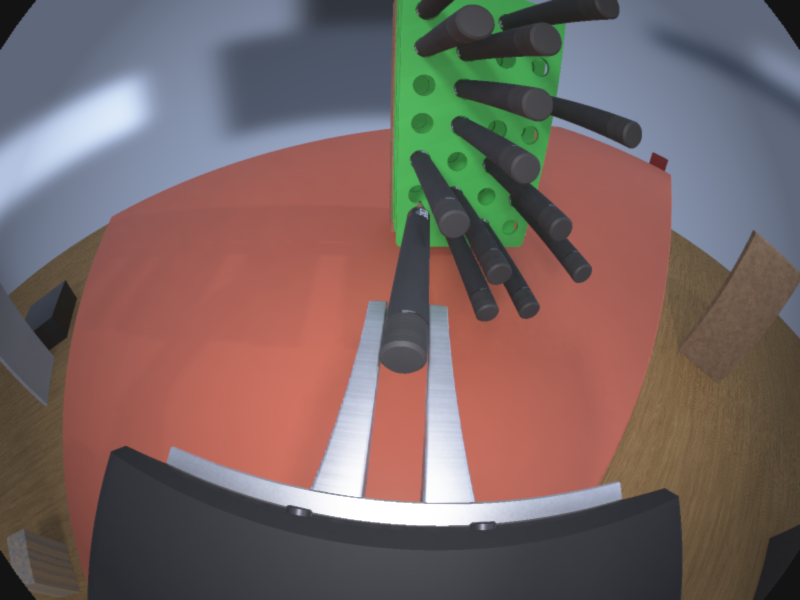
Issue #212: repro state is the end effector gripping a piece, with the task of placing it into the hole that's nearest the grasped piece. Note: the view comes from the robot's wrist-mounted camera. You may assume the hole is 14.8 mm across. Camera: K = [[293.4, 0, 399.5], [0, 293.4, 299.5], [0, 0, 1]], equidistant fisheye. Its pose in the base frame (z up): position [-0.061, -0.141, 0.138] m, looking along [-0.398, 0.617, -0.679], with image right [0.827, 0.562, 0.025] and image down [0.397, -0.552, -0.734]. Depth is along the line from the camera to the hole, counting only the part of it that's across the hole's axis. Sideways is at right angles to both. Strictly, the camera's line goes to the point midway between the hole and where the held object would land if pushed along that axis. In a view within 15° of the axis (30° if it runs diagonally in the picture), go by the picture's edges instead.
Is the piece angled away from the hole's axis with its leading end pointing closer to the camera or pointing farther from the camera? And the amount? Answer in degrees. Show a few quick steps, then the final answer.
Leading end at (420, 201)
50 mm back along its center line: (417, 230)
If it were straight, that would be at (433, 240)
The difference has a component of 13.0 px closer to the camera
At about 1.63 px/mm, that's 13.0 / 1.63 = 8.0 mm
Its rear end leans asin(8.0 / 50) = 9° that way, so its leading end points farther from the camera
So: farther, 9°
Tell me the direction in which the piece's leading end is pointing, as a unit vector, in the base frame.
[-0.48, 0.87, -0.10]
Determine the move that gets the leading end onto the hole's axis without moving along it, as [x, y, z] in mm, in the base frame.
[1.1, 0.9, -2.2]
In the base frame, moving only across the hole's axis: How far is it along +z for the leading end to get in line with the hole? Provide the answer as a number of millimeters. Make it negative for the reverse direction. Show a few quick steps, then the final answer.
Move right ≈ 0.5 mm, along [0.72, 0.59, 0.37]
Move farther from the camera ≈ 2.5 mm, along [0.28, 0.23, -0.93]
z: 0.5 × 0.37 + 2.5 × -0.93 = -2.1 mm
So: -2.1
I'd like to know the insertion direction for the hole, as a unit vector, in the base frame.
[-0.63, 0.78, 0.00]
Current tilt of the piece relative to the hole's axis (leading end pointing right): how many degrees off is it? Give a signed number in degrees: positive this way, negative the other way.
7
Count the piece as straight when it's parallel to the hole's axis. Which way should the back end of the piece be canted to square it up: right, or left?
It should be canted right.
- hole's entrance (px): (418, 194)
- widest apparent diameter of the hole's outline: 20 px
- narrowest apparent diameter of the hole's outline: 18 px
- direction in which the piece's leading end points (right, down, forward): [0.09, -0.60, 0.80]
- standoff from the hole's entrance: 18.5 mm
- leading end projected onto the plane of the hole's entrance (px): (416, 191)
